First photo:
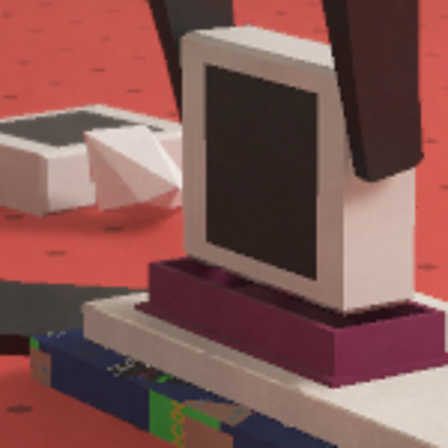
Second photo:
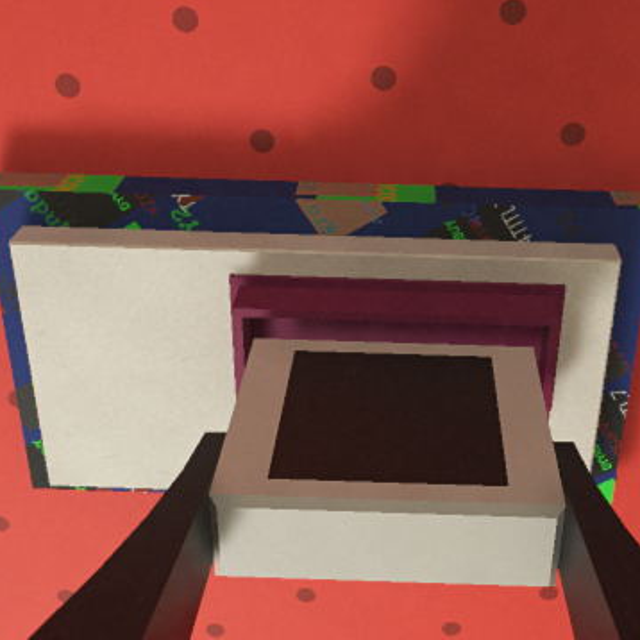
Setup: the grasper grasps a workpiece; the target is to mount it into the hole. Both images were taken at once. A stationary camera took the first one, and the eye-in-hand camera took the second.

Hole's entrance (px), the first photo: (293,286)
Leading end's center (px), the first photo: (295,280)
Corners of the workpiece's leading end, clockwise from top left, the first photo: (192,259), (250,250), (403,304), (344,314)
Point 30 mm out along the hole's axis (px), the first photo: (293,133)
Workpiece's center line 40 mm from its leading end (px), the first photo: (295,75)
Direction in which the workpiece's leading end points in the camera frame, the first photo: [-0.03, 0.95, 0.31]
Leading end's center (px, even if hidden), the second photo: (392,374)
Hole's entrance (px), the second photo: (394,370)
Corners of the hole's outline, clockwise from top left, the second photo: (241,316), (550,326), (539,420), (246,411)
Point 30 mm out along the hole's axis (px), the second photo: (390,473)
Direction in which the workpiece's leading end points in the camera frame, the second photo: [0.02, -0.42, 0.91]
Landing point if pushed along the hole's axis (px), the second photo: (392,371)
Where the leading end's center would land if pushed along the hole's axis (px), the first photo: (295,286)
